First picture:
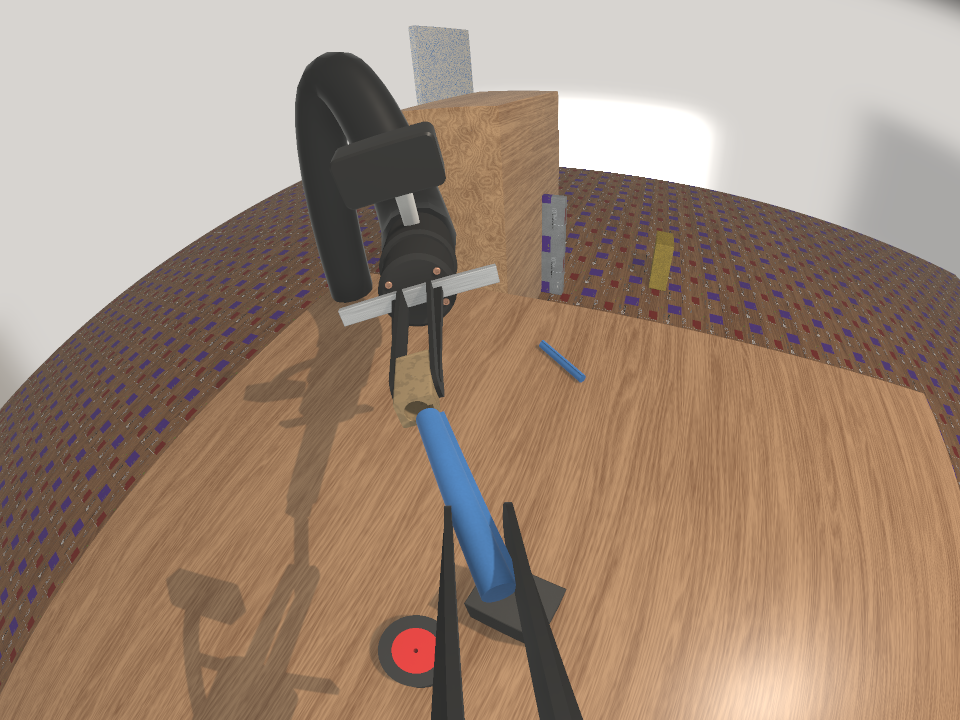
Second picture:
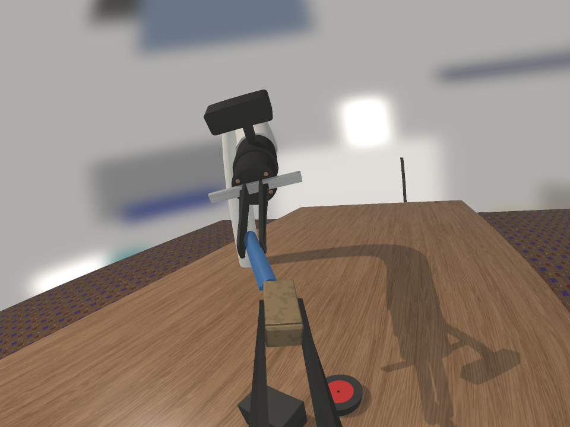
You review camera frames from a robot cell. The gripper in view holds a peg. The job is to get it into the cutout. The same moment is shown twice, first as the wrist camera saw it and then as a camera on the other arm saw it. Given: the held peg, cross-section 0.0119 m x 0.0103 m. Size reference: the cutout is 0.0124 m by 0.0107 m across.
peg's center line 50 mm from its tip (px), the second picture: (255, 250)
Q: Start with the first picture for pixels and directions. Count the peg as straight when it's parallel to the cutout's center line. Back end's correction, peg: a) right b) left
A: b
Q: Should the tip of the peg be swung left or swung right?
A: It should be swung right.
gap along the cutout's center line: 5.2 mm
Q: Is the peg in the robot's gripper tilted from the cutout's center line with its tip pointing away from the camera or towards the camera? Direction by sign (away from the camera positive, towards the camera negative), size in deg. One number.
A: 1
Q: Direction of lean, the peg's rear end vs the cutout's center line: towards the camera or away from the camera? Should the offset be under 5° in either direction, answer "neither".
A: neither
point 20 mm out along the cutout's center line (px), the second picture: (276, 271)
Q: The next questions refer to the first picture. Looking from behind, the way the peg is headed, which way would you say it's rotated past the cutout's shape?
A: Clockwise.
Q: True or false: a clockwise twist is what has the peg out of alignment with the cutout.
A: True
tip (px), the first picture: (428, 418)
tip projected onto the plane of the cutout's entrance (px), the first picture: (427, 410)
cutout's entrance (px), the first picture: (417, 411)
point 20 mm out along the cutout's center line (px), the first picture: (418, 445)
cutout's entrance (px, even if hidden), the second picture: (278, 290)
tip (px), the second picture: (270, 286)
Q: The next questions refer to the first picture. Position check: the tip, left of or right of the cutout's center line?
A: right
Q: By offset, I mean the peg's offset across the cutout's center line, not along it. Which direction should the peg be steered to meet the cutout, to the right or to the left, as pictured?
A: It should be steered to the left.
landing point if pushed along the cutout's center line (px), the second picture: (270, 291)
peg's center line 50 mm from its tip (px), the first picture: (466, 514)
